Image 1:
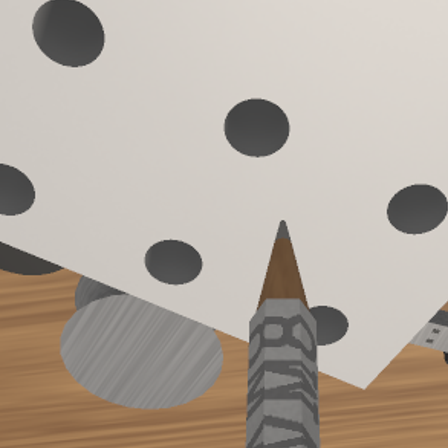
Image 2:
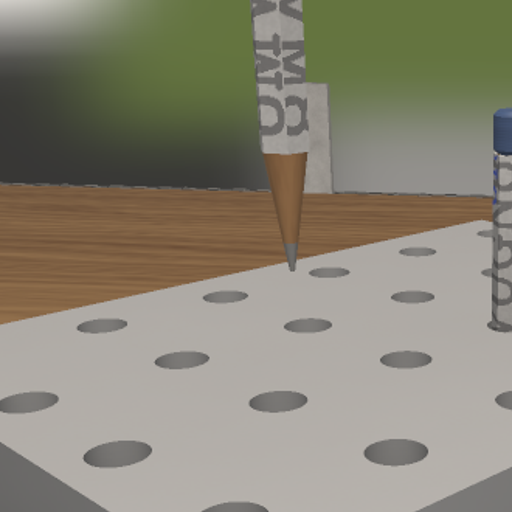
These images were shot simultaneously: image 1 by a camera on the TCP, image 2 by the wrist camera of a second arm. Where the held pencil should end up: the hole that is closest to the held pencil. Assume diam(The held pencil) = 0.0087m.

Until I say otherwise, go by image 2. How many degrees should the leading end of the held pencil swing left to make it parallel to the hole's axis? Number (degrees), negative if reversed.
0
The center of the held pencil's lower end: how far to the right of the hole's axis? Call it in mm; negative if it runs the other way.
4.0
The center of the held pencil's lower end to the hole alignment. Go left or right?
Left
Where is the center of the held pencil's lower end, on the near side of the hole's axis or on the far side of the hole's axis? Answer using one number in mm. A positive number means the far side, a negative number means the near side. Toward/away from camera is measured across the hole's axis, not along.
-1.4
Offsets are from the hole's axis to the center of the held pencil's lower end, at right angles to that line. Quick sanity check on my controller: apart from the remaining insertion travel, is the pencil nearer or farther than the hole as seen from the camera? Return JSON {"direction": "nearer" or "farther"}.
{"direction": "nearer"}
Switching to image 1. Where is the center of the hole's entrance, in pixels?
(256, 128)
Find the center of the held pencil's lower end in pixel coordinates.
(282, 222)
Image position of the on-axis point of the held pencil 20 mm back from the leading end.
(282, 317)
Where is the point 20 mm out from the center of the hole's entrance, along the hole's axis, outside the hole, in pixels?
(254, 204)
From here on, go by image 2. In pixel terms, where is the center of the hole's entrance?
(278, 401)
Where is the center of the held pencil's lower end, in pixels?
(292, 271)
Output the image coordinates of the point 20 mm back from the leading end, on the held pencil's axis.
(285, 153)
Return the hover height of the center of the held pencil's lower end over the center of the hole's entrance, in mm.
24.7
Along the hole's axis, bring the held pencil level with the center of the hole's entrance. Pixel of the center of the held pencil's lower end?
(300, 402)
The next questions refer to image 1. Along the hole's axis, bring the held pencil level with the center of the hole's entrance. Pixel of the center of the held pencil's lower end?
(282, 126)
